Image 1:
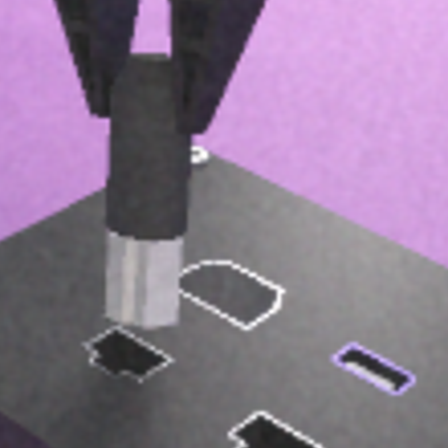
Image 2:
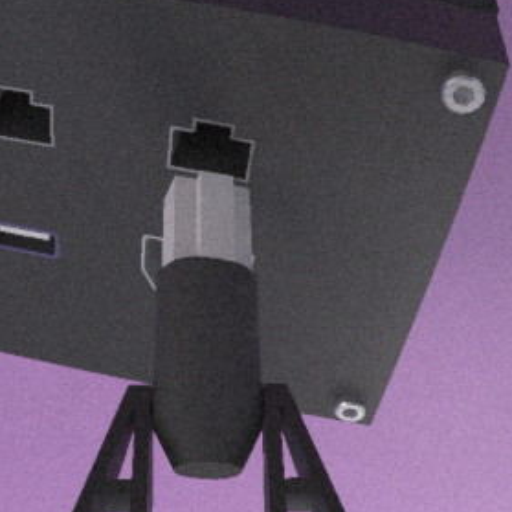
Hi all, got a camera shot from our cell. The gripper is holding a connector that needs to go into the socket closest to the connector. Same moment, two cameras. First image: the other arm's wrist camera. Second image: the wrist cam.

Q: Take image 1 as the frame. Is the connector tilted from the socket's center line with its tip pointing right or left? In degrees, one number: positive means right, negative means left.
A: -1

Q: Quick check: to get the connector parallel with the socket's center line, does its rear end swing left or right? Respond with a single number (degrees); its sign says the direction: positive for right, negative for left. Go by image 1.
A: -1

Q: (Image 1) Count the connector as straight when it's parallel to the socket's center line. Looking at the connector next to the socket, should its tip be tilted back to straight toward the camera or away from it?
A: Its tip should be tilted back away from the camera.

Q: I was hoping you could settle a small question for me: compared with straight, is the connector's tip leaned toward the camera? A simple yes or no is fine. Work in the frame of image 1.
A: Yes

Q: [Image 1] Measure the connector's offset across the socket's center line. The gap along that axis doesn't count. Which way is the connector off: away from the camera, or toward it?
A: away

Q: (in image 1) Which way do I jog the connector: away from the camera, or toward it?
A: toward

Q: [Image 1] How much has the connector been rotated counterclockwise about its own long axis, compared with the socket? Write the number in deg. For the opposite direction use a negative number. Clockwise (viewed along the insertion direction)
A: -13

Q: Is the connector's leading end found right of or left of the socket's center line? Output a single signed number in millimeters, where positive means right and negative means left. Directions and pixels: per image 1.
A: +1.9

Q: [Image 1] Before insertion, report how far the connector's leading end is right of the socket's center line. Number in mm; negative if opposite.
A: +1.9
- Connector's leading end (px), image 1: (140, 317)
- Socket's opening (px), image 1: (127, 353)
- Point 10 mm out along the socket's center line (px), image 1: (129, 304)
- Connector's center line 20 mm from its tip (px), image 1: (147, 200)
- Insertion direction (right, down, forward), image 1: [-0.02, 0.85, 0.53]
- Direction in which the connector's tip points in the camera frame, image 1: [-0.05, 0.97, 0.24]
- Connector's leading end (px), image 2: (206, 193)
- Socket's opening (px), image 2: (209, 154)
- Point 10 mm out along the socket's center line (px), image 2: (198, 193)
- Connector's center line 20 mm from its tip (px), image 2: (206, 308)
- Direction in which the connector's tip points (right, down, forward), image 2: [-0.01, -0.84, 0.54]
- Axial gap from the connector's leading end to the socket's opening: 5.2 mm
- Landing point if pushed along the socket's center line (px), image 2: (211, 173)
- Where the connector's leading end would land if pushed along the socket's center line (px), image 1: (139, 342)

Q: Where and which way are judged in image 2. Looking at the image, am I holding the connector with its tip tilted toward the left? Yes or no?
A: Yes

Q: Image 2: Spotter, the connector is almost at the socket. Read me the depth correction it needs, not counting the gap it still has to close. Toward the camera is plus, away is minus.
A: +3.5 mm
